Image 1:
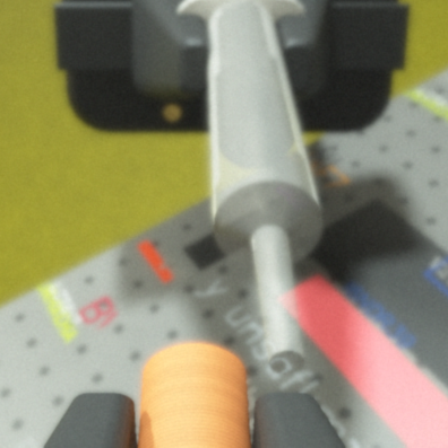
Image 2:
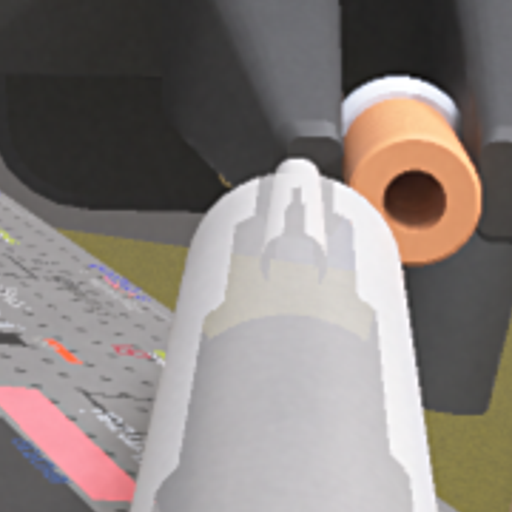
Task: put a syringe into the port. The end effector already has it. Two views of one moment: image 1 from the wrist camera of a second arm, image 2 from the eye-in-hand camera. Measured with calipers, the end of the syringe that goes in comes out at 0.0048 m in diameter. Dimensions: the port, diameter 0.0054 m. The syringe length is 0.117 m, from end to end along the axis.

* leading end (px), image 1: (286, 363)
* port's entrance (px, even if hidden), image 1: (194, 374)
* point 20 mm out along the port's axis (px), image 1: (194, 248)
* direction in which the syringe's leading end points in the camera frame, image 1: [-0.01, 0.53, -0.85]
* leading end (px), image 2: (297, 180)
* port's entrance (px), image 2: (414, 201)
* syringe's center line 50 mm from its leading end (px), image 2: (288, 421)
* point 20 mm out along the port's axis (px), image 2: (432, 253)
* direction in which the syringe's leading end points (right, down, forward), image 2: [0.01, -0.23, 0.97]
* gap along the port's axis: 0.3 mm
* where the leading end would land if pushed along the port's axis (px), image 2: (297, 180)
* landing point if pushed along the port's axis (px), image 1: (286, 365)

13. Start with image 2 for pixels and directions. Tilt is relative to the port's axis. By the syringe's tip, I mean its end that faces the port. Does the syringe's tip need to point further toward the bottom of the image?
Yes

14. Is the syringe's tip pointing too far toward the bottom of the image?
No

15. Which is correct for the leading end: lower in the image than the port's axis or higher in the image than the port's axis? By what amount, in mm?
higher, 1.8 mm

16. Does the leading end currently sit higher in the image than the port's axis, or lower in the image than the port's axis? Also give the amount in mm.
higher, 1.8 mm

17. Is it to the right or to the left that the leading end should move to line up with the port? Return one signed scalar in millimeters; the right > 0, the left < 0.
9.8

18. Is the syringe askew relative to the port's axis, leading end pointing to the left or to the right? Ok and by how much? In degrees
right, 1 deg
